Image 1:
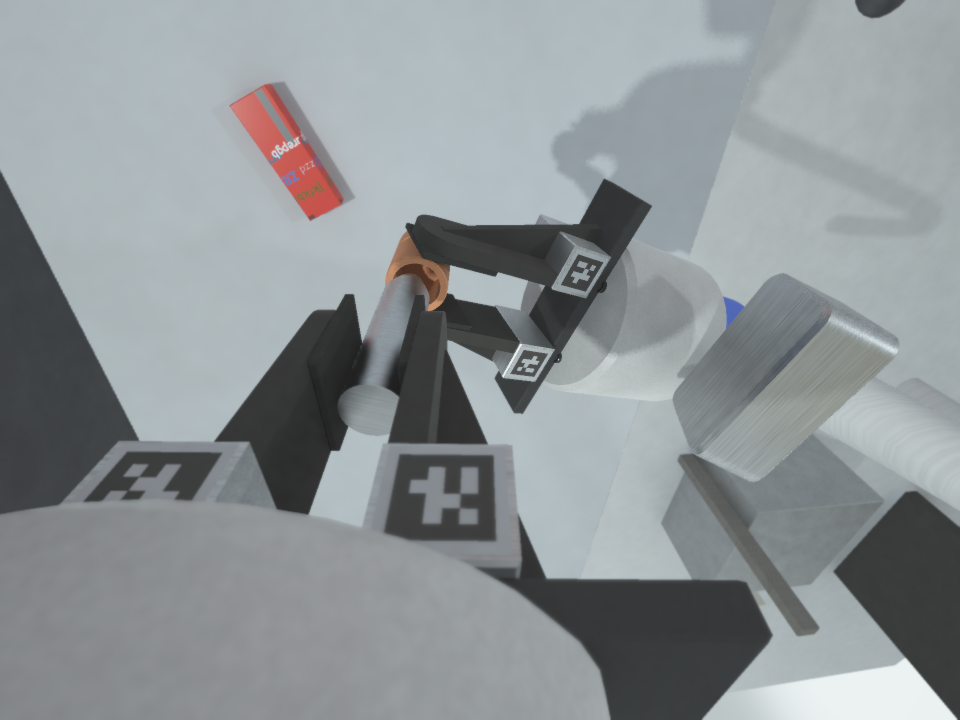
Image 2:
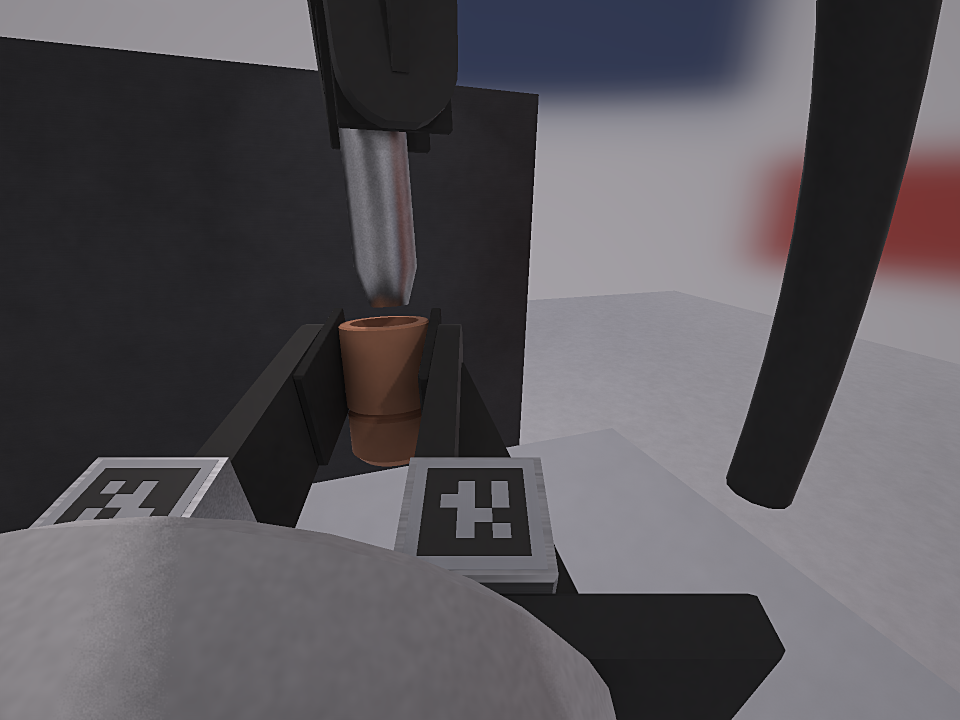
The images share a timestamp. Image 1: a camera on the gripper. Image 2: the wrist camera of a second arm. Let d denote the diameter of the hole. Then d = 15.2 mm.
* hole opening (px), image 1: [416, 286]
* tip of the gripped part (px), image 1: [410, 285]
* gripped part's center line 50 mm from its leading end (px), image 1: [379, 386]
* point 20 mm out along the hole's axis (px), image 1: [408, 316]
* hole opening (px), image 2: [384, 321]
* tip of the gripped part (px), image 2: [389, 305]
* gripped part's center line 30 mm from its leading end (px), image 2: [375, 163]
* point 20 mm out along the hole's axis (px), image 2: [376, 228]
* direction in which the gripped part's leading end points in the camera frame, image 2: [0.05, 0.97, 0.22]
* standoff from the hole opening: 3.4 mm
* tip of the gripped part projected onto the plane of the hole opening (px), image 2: [390, 320]
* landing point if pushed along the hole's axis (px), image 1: [411, 281]

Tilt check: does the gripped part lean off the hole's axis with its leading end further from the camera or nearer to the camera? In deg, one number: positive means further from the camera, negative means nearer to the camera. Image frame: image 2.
-1

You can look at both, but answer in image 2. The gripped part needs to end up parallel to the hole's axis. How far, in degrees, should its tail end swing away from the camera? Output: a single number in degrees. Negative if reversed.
-1

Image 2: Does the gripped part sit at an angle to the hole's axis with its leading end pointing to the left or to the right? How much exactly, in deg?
right, 1°

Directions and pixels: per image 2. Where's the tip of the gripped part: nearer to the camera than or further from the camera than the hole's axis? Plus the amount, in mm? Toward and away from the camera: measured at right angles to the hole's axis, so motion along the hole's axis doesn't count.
further, 1.7 mm

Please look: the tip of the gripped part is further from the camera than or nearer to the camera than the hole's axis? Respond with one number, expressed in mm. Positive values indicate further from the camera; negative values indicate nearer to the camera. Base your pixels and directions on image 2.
1.7

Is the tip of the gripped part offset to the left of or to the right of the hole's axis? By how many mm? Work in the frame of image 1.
left, 1.9 mm

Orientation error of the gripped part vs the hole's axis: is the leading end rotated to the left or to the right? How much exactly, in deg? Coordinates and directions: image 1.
right, 1°

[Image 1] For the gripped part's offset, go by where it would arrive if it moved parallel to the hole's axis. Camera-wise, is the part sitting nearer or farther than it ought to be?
nearer

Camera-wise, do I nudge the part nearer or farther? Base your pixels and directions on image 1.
farther
